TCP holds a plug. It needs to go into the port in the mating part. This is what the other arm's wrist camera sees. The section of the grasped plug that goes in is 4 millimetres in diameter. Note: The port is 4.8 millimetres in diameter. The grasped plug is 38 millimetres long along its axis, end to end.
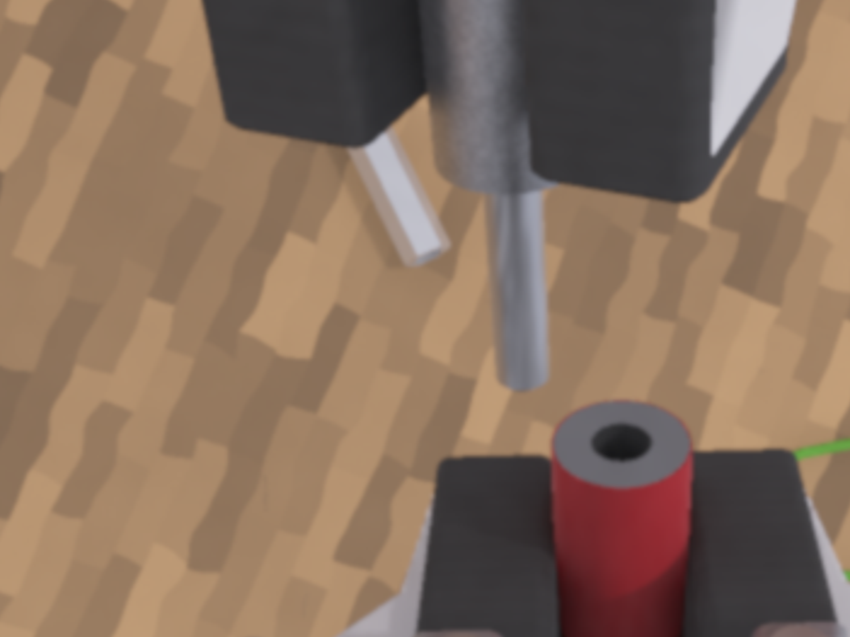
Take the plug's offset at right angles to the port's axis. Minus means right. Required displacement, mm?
-7.3 mm
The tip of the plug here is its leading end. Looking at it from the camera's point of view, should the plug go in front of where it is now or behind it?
behind
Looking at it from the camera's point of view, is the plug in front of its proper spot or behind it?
front
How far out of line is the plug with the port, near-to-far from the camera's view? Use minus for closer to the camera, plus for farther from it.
-1.7 mm
